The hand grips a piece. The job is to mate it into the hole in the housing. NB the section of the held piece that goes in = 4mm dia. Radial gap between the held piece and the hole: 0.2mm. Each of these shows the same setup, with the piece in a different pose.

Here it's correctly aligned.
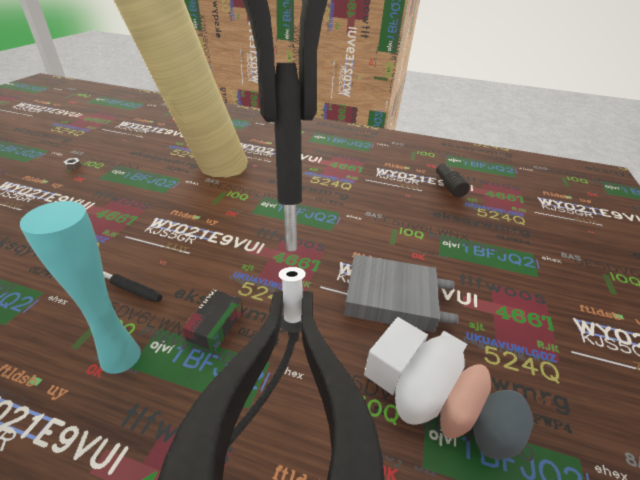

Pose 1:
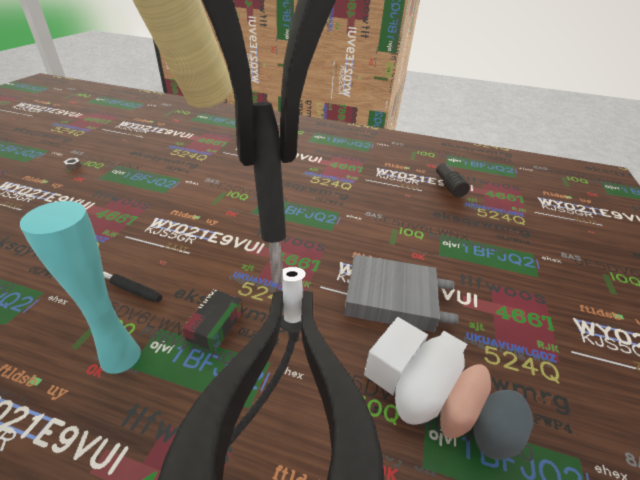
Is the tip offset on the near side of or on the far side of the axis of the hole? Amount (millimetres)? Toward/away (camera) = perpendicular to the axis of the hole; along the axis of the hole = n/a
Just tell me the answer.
Near side, 5 mm

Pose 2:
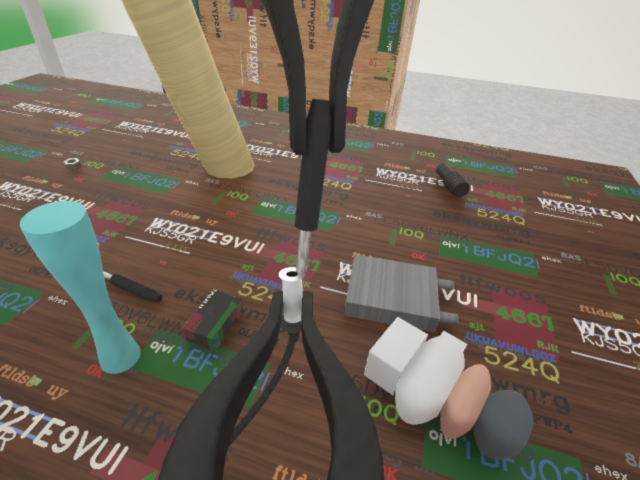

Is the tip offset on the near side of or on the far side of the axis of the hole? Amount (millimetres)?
Far side, 1 mm

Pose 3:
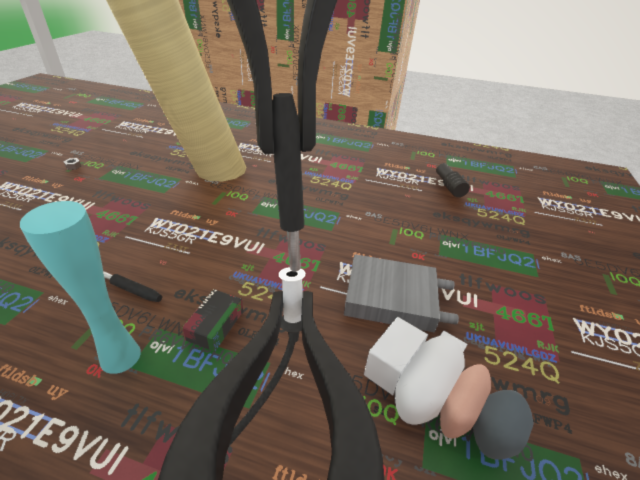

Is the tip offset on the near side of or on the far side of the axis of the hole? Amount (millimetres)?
Near side, 1 mm

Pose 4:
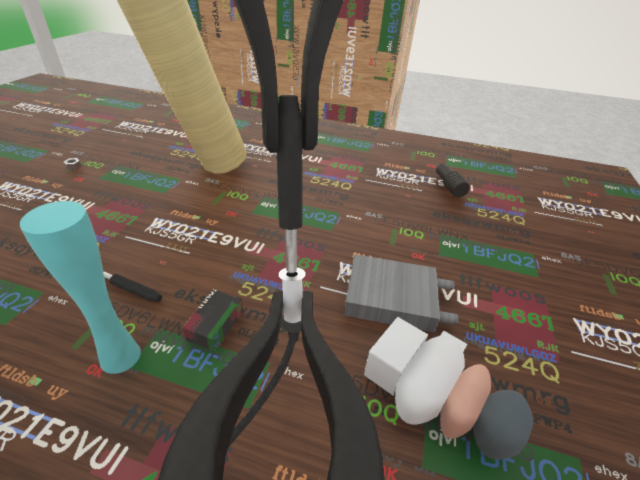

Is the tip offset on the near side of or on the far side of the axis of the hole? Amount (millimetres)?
0 mm

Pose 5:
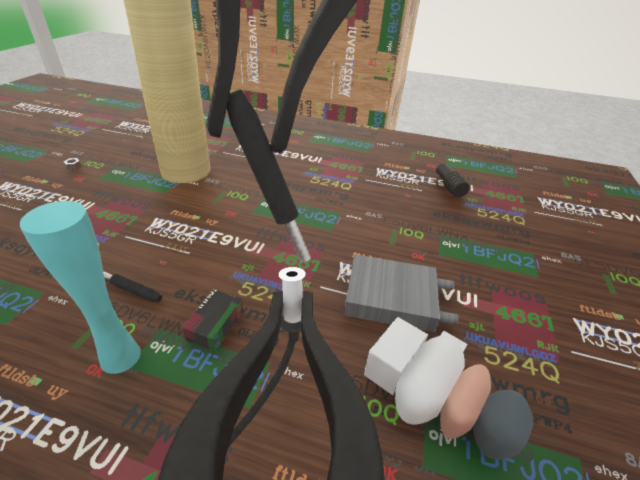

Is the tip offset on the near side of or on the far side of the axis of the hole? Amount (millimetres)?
Near side, 1 mm

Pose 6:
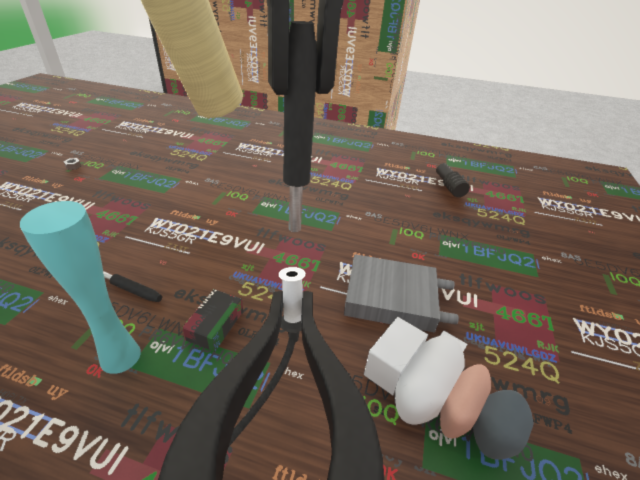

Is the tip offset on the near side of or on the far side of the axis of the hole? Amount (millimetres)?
Near side, 5 mm

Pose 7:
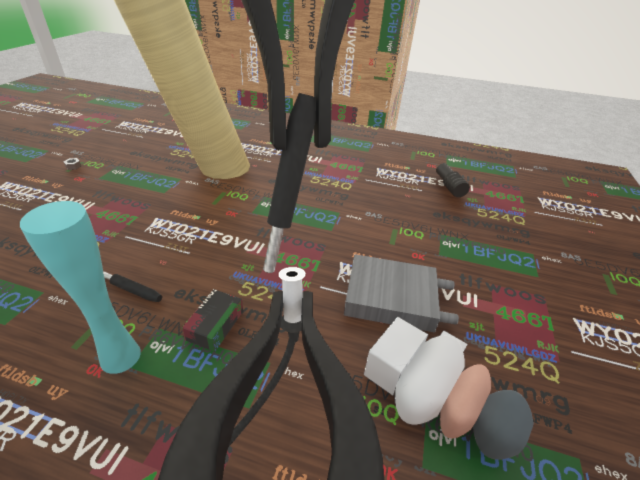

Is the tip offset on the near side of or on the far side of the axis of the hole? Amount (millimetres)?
Near side, 3 mm
